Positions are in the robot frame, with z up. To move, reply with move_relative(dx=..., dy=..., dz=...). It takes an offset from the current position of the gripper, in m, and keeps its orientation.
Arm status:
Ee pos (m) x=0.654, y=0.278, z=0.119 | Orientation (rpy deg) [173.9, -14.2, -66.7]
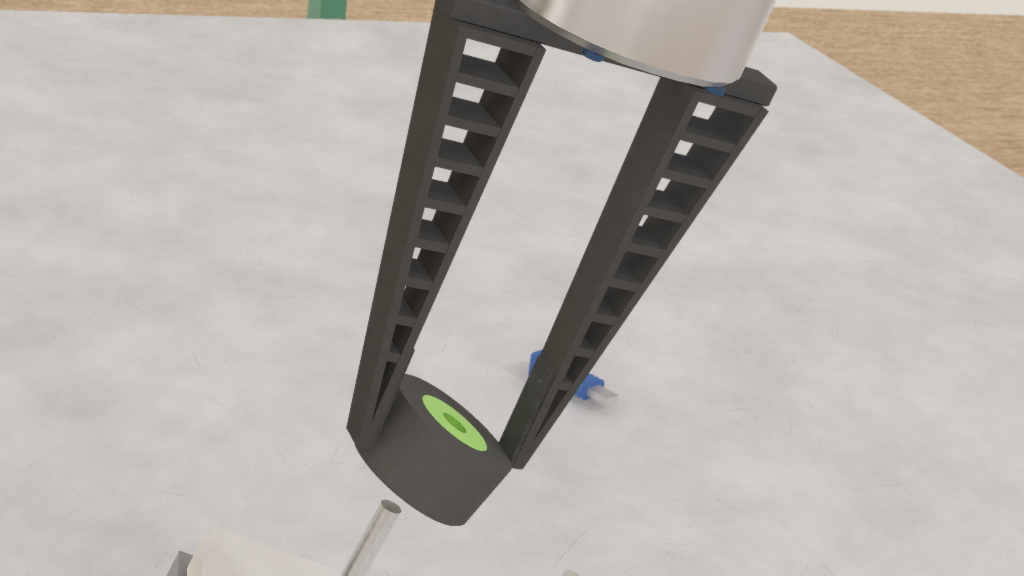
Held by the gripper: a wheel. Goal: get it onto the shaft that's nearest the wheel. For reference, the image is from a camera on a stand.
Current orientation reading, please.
[173.9, -14.2, -66.7]

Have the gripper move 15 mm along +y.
move_relative(dx=0.000, dy=0.015, dz=0.000)
